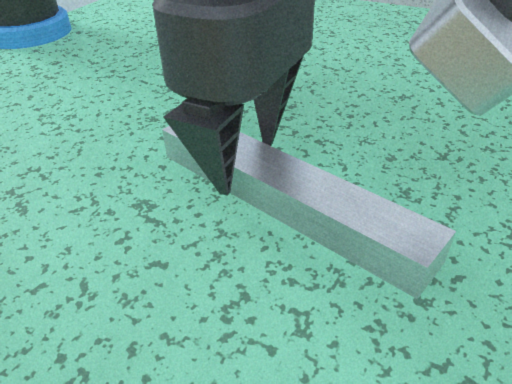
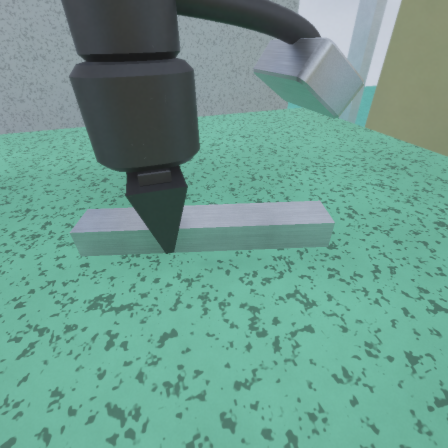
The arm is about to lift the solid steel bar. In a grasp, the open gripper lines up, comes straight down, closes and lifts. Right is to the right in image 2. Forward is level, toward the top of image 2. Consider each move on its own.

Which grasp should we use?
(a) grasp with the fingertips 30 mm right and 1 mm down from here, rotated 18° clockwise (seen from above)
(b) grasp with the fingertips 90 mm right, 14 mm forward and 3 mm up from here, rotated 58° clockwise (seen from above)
(a)

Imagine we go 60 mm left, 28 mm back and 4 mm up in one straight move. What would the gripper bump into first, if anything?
The solid steel bar

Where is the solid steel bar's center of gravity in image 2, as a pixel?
(204, 227)

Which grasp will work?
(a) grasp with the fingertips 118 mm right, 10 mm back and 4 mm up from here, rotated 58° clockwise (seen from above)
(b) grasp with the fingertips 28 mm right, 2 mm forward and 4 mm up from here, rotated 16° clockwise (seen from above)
(b)

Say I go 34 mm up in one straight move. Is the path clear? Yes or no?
Yes

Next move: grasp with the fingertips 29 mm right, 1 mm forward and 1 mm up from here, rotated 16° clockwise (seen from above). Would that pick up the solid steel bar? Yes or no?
Yes
